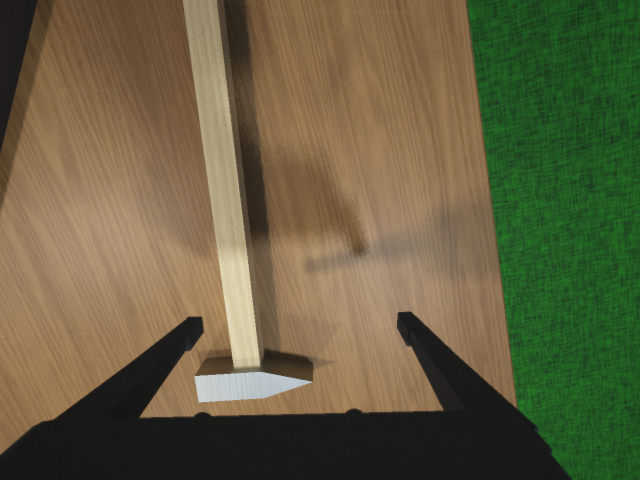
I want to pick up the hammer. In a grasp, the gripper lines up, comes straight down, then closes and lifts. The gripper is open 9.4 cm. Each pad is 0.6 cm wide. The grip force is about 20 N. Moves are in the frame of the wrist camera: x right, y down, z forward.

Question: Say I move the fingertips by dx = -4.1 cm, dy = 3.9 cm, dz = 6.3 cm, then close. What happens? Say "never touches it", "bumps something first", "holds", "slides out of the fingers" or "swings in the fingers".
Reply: holds

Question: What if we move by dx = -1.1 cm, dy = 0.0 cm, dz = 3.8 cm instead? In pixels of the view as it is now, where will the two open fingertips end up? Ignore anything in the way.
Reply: (209, 307) and (363, 303)

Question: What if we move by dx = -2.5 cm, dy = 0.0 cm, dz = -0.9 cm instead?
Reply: (140, 330) and (347, 325)

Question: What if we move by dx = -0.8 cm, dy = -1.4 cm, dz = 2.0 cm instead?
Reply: (203, 288) and (373, 284)

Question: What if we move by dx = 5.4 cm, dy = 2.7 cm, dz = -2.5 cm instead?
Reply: (313, 409) and (546, 404)
